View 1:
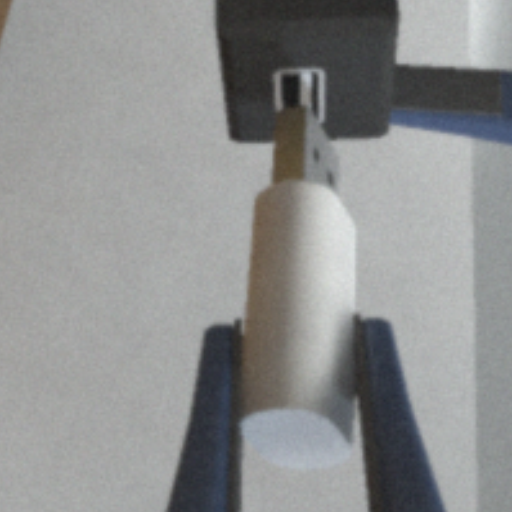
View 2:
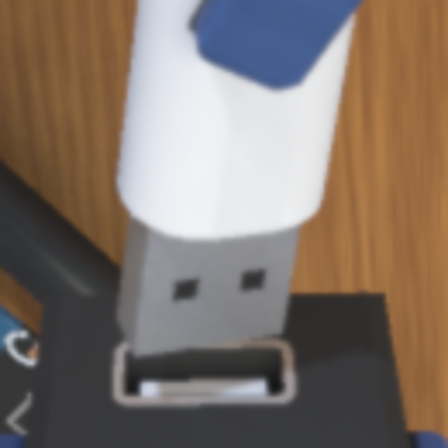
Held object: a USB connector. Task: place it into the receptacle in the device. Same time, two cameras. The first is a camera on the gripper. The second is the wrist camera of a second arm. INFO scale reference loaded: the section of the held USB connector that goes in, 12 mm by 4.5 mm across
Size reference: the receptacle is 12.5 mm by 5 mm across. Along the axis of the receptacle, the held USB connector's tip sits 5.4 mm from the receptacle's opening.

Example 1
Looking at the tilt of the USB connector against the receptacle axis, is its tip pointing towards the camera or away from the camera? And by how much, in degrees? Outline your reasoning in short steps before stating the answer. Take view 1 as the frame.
If it were straight, the USB connector would be seen about 60° from end-on
It's seen about 53° from end-on
Its back end leans 60 - 53 = 7° towards the camera, so its tip points away from the camera
Final answer: away, 7 degrees
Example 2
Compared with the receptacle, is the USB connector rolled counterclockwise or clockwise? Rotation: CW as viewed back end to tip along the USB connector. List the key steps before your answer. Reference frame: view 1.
Across its tip, its midline runs from [292, 137] to [324, 130]
Matched to the receptacle, that would run from [290, 133] to [325, 134]
So it's rolled about 20° counterclockwise
Final answer: counterclockwise
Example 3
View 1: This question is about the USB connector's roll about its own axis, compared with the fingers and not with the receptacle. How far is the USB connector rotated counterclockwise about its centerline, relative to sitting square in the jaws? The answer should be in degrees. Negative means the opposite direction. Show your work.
Across its tip, its midline runs from [292, 137] to [324, 130]
Square in the fingers, that would run from [290, 133] to [325, 134]
So it's rolled about 20° counterclockwise
Final answer: +20
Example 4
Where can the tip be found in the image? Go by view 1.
[308, 134]
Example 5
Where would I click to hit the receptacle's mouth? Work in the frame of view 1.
[299, 97]
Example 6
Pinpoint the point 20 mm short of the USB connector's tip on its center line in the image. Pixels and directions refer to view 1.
[302, 273]
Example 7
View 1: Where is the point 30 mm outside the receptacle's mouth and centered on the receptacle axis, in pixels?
[309, 322]
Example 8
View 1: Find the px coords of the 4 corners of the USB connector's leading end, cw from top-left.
[275, 109], [308, 102], [339, 157], [308, 163]
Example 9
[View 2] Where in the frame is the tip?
[199, 327]
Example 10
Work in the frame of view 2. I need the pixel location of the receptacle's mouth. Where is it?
[203, 371]
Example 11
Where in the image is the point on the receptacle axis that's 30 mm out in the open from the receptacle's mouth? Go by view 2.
[196, 47]
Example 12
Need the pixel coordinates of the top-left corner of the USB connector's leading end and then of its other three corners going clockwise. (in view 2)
[115, 318], [260, 297], [283, 335], [133, 359]
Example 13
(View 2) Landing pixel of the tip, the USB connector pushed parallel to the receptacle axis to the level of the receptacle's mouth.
[200, 380]
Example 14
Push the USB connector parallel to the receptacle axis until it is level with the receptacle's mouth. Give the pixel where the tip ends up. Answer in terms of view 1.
[306, 98]
